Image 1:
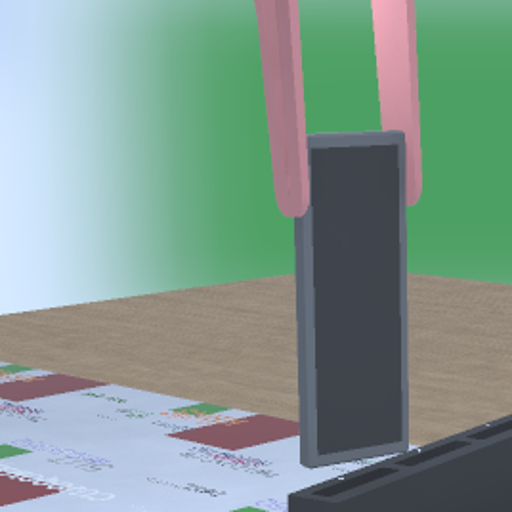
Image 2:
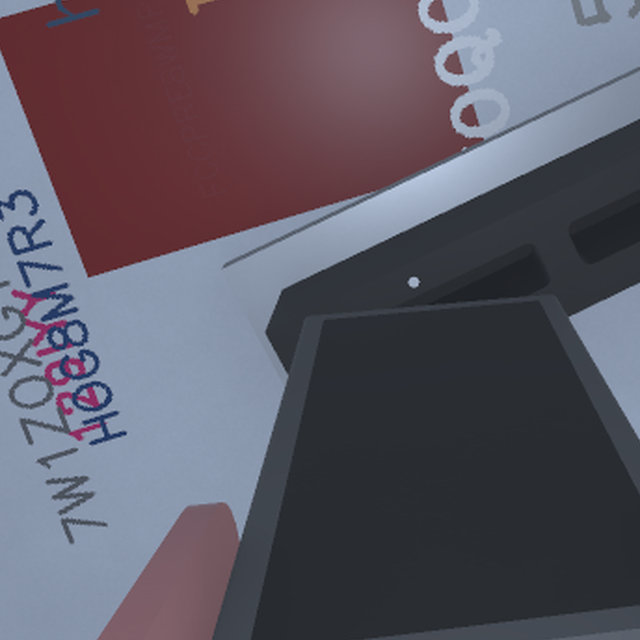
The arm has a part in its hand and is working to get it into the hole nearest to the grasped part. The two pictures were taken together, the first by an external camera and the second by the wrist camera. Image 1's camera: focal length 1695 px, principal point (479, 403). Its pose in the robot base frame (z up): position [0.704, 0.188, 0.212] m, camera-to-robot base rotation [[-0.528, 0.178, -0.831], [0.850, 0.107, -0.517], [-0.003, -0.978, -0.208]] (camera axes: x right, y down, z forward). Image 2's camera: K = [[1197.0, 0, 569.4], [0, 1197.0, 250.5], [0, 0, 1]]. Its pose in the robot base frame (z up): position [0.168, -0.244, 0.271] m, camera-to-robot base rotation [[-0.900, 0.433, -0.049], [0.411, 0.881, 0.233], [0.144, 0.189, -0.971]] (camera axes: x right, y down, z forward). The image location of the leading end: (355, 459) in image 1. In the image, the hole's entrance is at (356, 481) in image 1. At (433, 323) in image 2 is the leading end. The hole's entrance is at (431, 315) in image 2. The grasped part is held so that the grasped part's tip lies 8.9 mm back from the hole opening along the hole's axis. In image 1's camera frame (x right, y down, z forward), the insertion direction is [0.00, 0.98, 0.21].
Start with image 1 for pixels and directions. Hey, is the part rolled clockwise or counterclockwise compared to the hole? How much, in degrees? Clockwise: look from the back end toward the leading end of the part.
21° clockwise

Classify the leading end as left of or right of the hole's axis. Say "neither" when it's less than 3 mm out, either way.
neither

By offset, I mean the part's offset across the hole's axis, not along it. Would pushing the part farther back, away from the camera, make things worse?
Yes
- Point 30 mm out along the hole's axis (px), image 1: (355, 406)
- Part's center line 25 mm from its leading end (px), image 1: (354, 396)
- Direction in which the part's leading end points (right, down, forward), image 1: [0.00, 0.98, 0.21]
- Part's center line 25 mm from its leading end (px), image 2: (438, 360)
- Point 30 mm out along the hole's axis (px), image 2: (436, 358)
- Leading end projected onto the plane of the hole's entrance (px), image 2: (431, 312)
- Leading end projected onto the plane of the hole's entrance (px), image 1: (356, 481)
